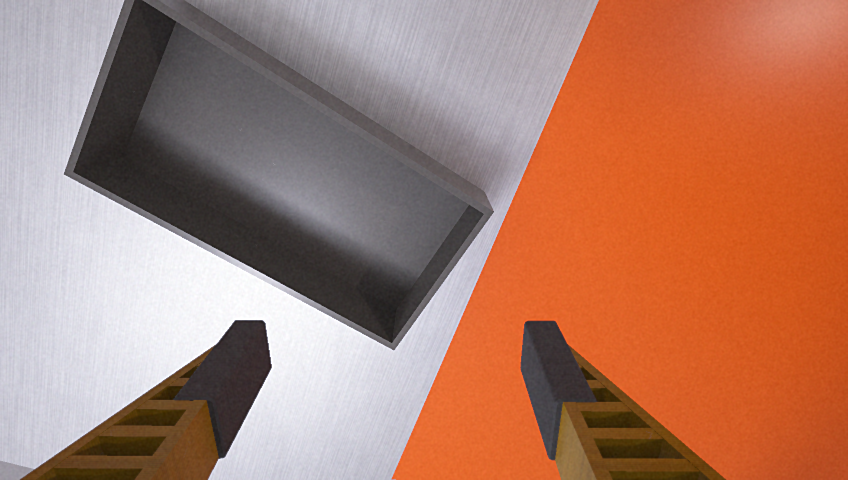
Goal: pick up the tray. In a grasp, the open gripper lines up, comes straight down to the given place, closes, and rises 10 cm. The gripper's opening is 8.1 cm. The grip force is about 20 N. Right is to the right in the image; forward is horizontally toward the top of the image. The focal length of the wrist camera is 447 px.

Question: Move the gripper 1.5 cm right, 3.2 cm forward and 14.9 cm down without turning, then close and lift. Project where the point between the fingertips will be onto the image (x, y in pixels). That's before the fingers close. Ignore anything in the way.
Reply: (434, 159)

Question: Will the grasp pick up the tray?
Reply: Yes.

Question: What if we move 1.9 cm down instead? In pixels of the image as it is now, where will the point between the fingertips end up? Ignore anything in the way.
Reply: (399, 314)

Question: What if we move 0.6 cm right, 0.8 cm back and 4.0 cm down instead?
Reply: (417, 305)

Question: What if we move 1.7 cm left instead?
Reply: (343, 345)
